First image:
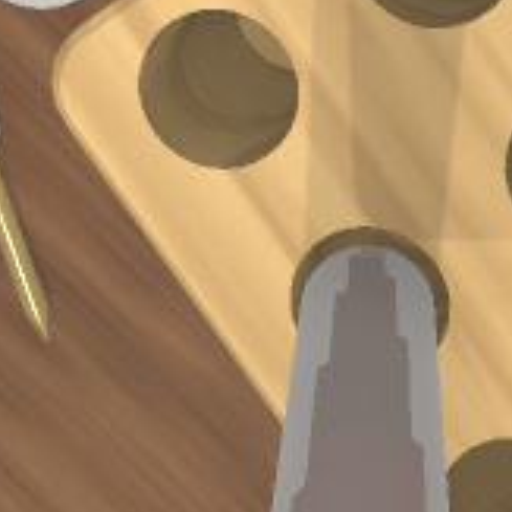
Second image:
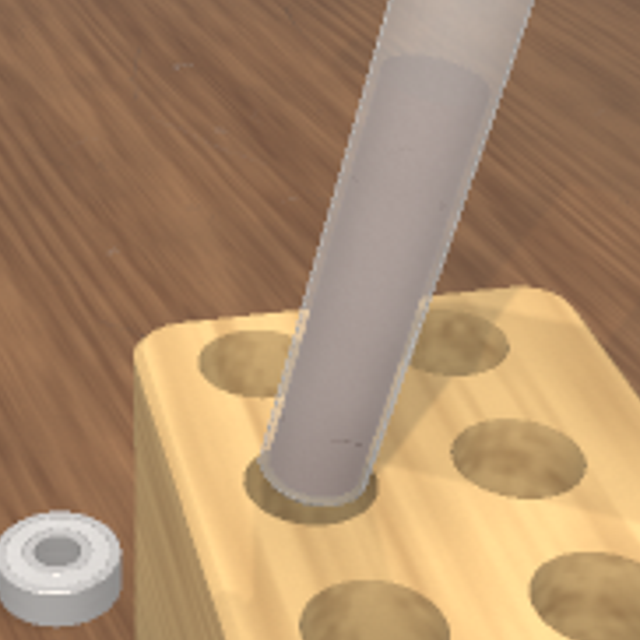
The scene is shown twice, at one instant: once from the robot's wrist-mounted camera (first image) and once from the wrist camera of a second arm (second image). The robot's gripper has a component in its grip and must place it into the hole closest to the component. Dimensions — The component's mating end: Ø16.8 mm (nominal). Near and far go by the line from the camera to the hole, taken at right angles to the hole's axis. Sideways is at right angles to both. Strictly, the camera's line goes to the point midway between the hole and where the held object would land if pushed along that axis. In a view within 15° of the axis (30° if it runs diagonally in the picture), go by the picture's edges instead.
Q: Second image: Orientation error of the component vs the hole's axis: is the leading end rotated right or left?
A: left

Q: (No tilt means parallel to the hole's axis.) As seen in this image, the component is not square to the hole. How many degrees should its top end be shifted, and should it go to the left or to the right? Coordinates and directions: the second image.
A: 10 degrees, to the left

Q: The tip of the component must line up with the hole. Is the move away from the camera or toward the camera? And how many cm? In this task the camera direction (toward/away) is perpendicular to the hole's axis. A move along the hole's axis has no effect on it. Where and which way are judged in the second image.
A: 0.0 cm

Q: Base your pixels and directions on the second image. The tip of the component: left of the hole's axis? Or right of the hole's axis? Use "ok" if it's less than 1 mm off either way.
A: ok
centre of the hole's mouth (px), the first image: (369, 304)
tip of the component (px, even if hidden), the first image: (367, 307)
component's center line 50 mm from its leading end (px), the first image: (362, 443)
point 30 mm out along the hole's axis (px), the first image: (324, 393)
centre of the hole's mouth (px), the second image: (310, 482)
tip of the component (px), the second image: (311, 475)
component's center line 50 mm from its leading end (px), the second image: (403, 183)
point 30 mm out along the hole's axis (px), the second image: (325, 315)
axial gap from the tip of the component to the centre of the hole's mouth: 0.1 cm
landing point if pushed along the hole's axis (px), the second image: (310, 482)
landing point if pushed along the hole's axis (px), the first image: (369, 304)
